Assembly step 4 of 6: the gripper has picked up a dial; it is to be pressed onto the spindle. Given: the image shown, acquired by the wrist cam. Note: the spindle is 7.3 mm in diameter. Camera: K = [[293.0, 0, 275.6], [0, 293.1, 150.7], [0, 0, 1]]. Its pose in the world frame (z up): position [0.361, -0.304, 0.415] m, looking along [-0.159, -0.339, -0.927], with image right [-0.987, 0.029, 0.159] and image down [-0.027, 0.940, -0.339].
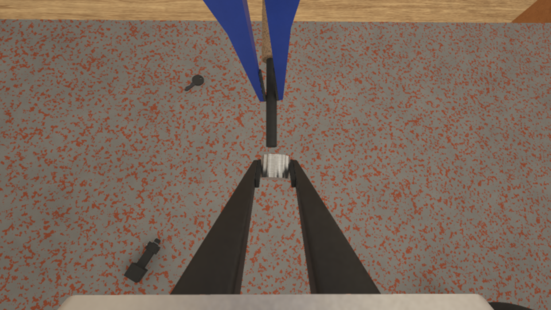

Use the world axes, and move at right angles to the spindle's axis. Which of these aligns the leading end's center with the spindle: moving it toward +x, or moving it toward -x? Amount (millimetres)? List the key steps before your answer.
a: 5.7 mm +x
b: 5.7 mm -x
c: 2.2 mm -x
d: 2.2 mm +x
Move to the right ≈ -2.8 mm, along [-0.99, 0.03, 0.15]
Move further from the camera ≈ 3.6 mm, along [-0.15, -0.15, -0.98]
x: -2.8 × -0.99 + 3.6 × -0.15 = 2.2 mm
Answer: d
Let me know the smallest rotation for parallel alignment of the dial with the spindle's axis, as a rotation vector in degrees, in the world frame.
[1, 0, 3]
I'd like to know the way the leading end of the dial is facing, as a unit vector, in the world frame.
[-0.05, -0.99, 0.16]
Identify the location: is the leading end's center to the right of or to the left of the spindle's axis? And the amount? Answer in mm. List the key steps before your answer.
Leading end at (275, 156), spindle at (271, 146)
Gap along the axis ≈ 7.4 mm
Pushed straight on, it lands at (275, 145)
Its miss has a component of 4.4 px to the right
Scale that way ≈ 1.53 px/mm
Offset = 4.4 / 1.53 = 2.9 mm
Answer: Right, 2.9 mm
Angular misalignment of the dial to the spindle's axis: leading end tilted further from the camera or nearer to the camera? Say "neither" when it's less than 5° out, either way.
neither
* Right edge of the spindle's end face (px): (276, 146)
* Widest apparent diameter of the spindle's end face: 11 px
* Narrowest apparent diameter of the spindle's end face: 2 px
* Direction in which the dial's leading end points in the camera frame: [0.05, -0.98, 0.19]
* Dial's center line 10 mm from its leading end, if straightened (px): (275, 172)
